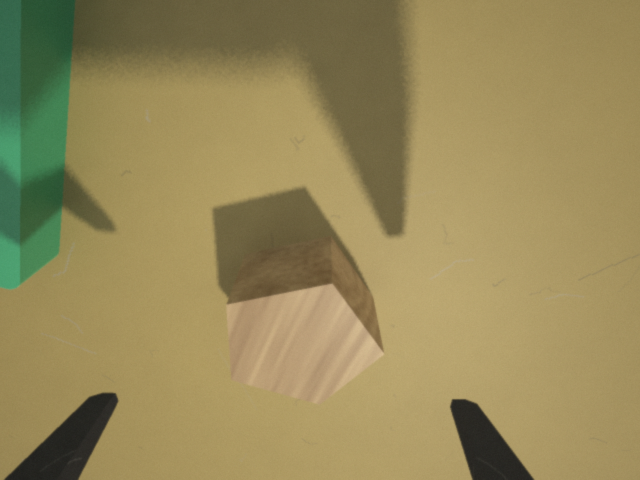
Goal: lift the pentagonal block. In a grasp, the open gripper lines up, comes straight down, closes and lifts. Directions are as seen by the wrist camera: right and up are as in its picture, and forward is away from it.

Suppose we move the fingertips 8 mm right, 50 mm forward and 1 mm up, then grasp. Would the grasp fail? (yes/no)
yes

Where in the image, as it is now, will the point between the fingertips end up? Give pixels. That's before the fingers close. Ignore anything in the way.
(314, 345)

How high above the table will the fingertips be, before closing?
4 mm

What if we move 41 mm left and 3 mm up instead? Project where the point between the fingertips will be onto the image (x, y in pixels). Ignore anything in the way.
(141, 387)

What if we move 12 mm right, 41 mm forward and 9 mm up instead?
(322, 333)

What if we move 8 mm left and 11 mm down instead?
(255, 437)

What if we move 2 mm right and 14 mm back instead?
(286, 423)

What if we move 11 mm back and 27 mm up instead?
(279, 315)
